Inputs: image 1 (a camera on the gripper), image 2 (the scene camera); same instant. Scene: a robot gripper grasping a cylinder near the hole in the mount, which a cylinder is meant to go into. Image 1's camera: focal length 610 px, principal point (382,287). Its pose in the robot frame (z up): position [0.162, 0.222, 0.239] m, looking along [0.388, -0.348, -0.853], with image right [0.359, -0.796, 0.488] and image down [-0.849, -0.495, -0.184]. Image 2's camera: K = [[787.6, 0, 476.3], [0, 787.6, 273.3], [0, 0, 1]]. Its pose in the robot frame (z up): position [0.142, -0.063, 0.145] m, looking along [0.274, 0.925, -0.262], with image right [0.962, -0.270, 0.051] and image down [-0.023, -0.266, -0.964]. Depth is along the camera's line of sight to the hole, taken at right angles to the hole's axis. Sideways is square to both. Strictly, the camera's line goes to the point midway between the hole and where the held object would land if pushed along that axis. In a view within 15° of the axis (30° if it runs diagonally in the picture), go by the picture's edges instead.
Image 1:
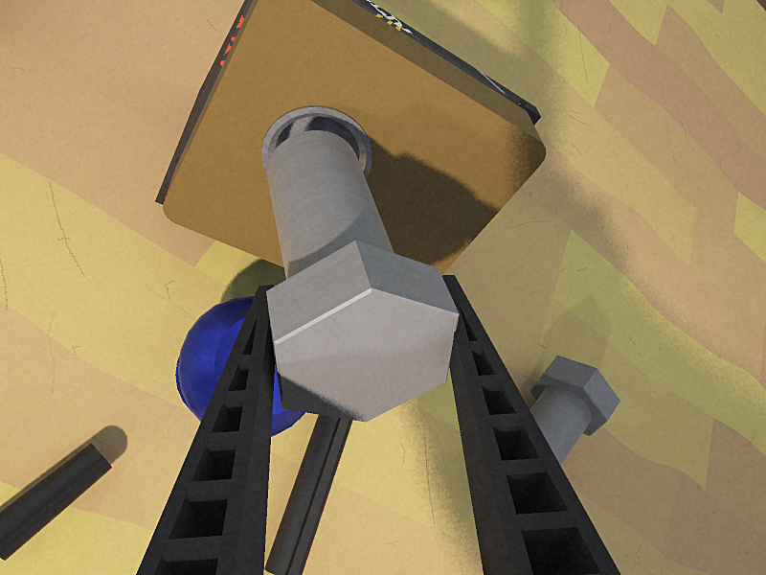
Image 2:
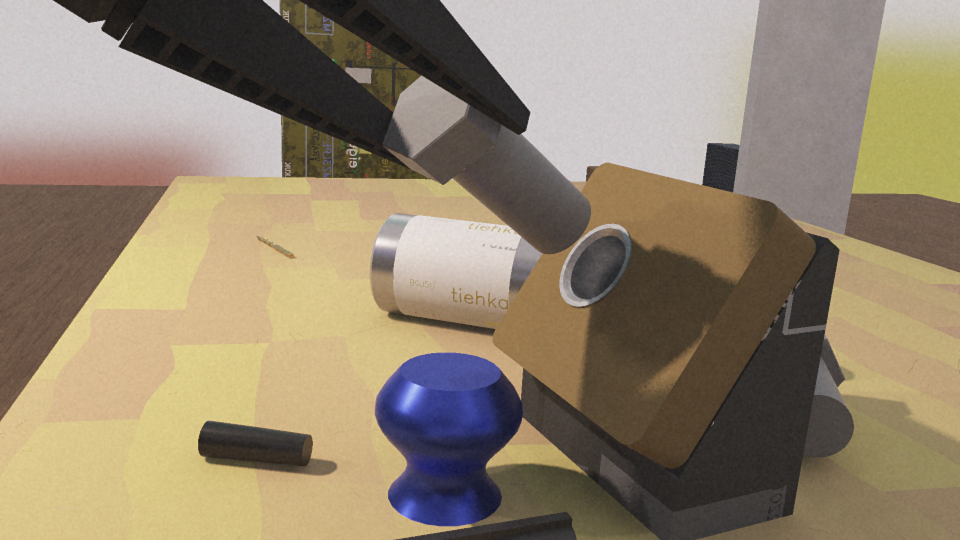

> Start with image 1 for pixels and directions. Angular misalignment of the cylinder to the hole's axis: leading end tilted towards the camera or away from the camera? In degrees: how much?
Towards, 0.4°
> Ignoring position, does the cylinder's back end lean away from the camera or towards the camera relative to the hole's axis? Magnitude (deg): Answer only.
Away, 0.4°
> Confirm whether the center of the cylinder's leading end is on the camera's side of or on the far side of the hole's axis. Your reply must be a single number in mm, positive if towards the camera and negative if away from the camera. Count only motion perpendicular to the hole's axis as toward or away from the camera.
7.0
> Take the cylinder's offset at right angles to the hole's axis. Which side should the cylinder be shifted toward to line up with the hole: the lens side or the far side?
the far side
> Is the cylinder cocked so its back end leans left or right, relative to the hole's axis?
Right
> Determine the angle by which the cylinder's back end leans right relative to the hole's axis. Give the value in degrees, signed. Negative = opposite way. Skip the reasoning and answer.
9.8
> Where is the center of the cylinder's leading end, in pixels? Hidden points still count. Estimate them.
(313,171)
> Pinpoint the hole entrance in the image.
(317,158)
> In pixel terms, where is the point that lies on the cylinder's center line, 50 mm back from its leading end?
(348,294)
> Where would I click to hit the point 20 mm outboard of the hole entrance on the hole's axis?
(316,195)
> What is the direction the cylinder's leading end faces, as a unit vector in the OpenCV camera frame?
[-0.24, -0.68, 0.70]
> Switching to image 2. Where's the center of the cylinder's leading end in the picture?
(560,223)
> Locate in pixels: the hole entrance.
(593,264)
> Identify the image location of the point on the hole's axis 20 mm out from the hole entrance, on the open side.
(555,238)
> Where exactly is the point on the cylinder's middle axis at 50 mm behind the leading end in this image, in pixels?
(472,142)
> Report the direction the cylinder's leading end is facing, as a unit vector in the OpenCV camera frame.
[0.63, 0.47, 0.62]
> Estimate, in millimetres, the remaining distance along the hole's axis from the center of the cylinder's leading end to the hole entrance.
19.1 mm
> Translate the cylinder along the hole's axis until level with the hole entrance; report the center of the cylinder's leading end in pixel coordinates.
(595,248)
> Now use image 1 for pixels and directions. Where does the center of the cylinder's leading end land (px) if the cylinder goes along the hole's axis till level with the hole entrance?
(314,137)
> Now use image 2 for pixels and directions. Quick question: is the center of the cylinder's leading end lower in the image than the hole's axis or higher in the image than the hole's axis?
Higher
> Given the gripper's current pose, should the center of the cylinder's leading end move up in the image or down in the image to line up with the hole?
Down
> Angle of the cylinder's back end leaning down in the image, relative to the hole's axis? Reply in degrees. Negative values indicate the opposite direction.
-5.1
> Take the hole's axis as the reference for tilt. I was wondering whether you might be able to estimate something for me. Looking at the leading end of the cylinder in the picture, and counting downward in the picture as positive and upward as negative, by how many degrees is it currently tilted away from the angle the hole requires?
+5.1°
